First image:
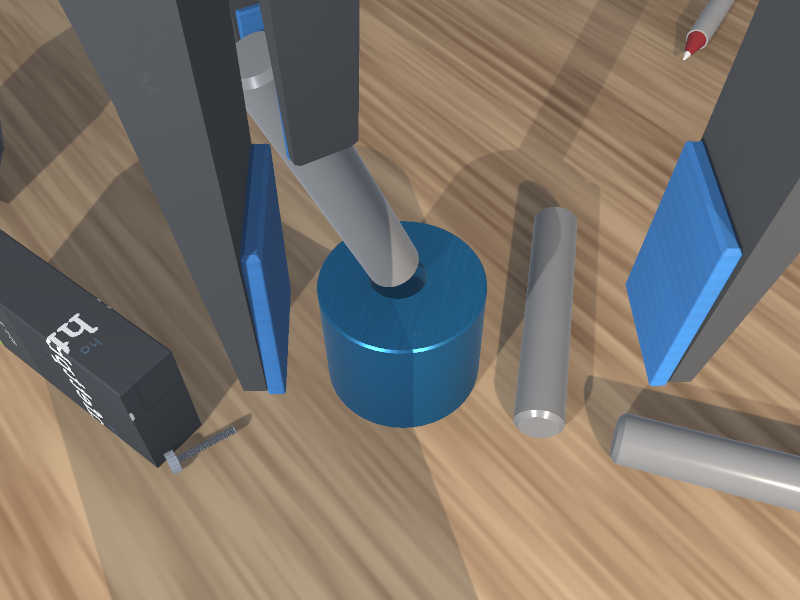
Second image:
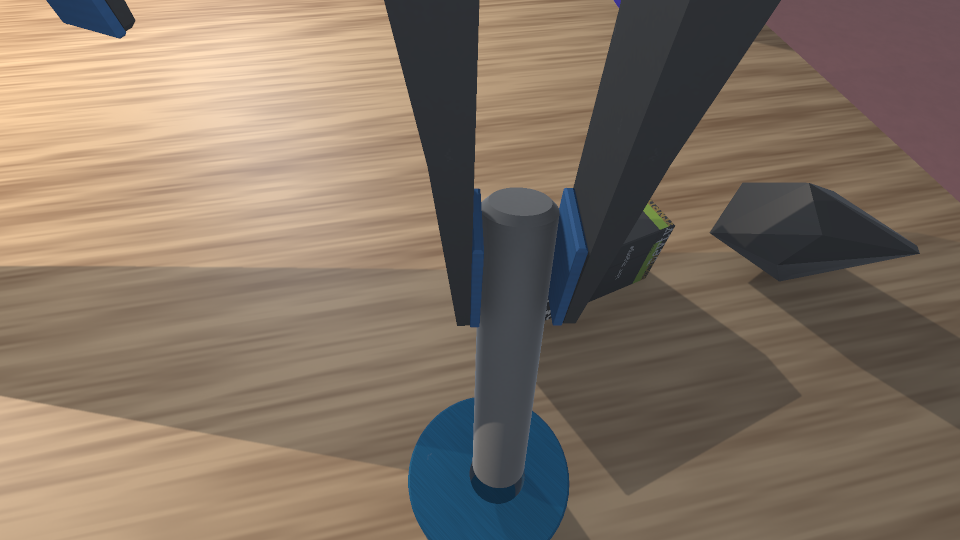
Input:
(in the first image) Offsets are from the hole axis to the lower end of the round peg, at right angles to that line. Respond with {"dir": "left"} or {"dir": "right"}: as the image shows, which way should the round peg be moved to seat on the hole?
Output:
{"dir": "right"}

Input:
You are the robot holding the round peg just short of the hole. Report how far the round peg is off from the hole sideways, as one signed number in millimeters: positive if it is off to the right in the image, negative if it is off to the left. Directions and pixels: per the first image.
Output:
-0.8 mm

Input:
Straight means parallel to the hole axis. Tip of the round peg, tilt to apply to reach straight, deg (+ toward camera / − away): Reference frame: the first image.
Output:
9°

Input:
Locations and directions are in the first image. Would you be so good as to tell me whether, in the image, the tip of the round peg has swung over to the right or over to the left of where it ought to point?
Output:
It has swung 18° over to the right.

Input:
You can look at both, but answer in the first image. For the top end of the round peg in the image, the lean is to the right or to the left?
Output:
left

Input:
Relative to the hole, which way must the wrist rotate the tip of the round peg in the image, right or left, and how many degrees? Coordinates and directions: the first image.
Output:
Left, 18 degrees
